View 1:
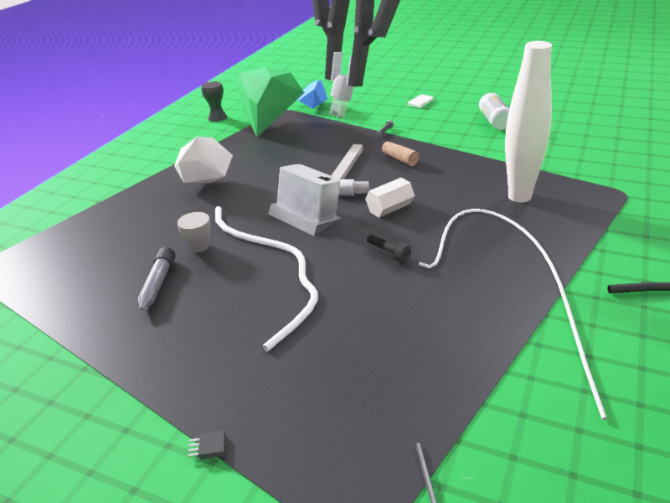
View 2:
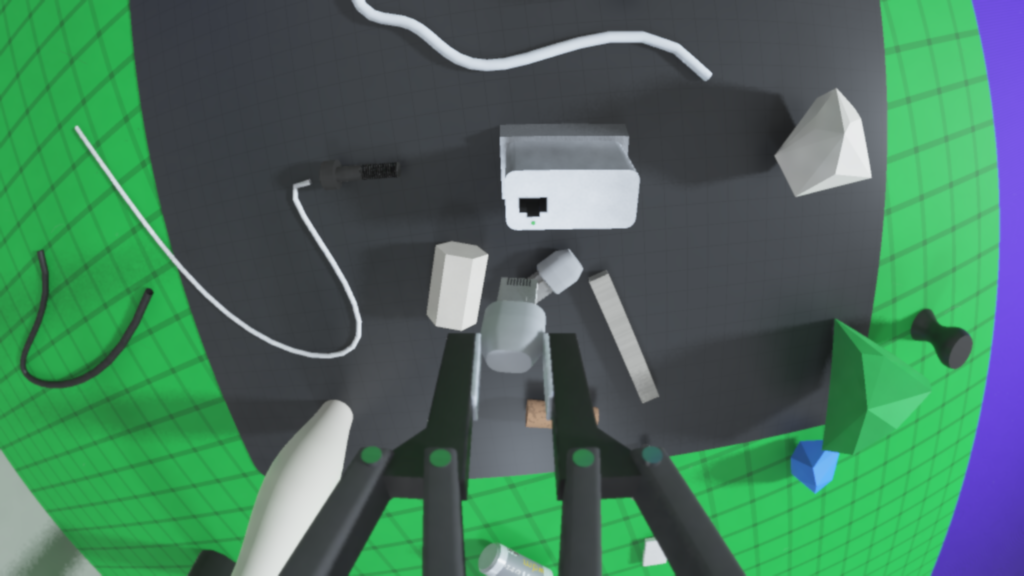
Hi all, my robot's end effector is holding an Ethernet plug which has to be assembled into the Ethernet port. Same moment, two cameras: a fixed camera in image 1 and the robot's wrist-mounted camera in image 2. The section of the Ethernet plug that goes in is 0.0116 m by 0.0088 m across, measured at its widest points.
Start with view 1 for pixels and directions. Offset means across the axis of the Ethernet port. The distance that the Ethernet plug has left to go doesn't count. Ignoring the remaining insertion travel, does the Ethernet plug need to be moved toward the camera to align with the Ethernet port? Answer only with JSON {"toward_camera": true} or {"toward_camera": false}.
{"toward_camera": false}

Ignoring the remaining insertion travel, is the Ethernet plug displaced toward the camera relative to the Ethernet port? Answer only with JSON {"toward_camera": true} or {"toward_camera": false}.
{"toward_camera": true}

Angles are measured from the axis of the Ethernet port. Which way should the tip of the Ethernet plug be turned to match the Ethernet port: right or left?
Right

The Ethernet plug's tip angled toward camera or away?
away

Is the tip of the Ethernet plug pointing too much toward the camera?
No

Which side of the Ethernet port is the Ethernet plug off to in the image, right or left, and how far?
Right, 4.6 mm

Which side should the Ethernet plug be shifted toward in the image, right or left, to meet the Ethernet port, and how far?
Left, 4.6 mm
